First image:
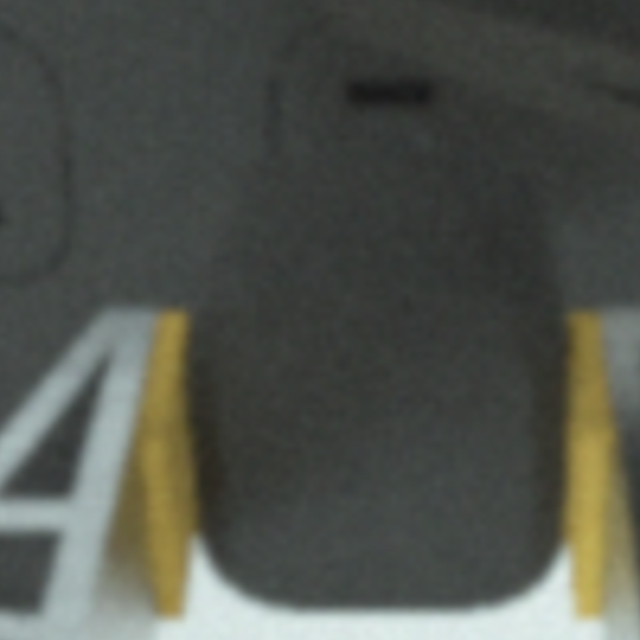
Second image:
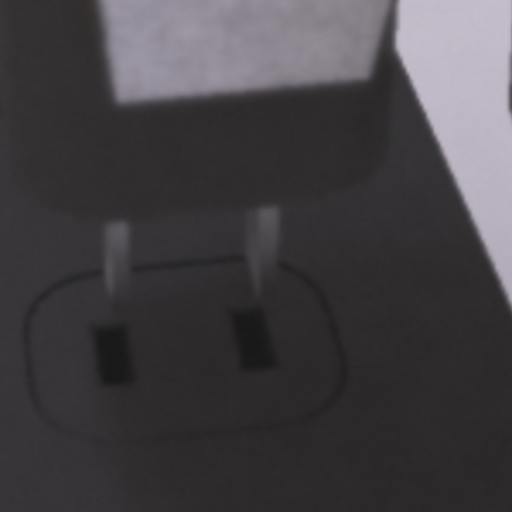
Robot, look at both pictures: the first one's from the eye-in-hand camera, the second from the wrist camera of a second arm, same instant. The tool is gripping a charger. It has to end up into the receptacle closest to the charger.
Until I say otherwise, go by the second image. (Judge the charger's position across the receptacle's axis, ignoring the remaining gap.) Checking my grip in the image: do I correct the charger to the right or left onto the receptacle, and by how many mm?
Left, 0.8 mm
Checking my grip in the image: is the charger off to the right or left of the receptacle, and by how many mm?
Right, 0.8 mm
